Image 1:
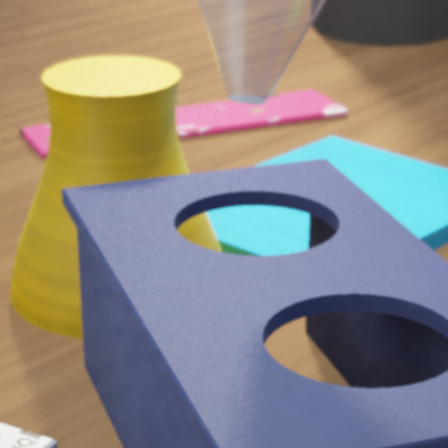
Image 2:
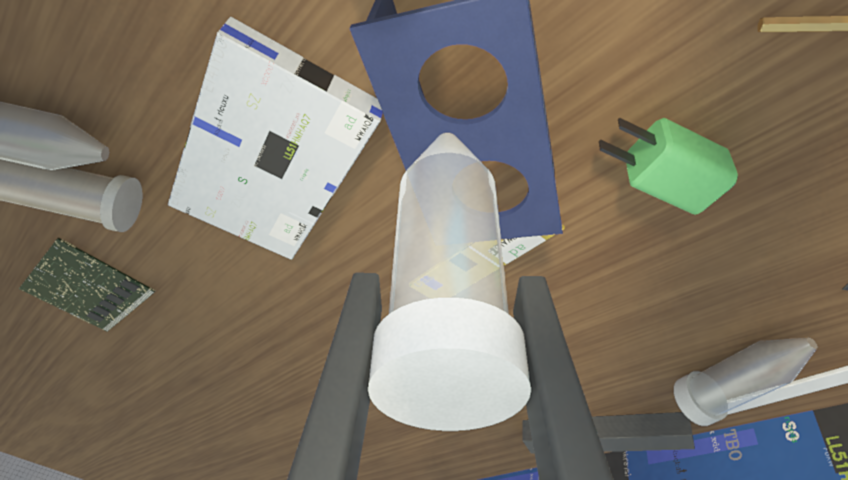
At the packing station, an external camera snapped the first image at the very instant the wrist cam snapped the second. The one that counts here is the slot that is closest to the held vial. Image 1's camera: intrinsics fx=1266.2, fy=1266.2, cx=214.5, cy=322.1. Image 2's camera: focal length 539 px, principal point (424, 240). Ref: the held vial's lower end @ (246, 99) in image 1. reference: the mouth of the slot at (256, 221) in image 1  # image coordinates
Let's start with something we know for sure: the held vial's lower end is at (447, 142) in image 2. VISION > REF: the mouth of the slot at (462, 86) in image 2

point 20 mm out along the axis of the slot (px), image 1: (258, 120)
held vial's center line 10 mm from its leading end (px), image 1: (253, 43)
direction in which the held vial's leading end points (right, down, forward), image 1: [-0.11, 0.90, 0.41]
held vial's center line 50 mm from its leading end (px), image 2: (448, 254)
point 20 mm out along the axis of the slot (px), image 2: (456, 120)
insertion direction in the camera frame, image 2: [0.13, -0.73, 0.67]
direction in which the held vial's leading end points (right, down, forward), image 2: [0.03, -0.71, 0.71]
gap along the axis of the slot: 25.4 mm
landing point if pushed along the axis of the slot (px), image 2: (454, 98)
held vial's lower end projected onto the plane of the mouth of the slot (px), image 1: (245, 231)

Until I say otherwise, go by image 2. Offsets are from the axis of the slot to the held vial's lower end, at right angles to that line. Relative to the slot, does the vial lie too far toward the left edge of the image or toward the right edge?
It lies too far toward the left edge.

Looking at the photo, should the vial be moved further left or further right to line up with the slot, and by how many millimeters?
Further right, 2.0 mm

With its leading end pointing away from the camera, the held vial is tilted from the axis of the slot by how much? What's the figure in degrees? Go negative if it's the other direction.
+3.4

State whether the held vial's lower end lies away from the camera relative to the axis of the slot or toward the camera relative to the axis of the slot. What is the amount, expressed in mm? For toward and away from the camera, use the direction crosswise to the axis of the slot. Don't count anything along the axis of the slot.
away, 5.0 mm

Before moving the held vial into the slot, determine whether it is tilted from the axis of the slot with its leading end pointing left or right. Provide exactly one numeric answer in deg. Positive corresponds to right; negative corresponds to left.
-5.9

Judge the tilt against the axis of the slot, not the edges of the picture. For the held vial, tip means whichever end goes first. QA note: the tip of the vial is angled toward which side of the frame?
Left

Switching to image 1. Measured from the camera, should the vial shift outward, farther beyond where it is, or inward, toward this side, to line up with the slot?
Outward
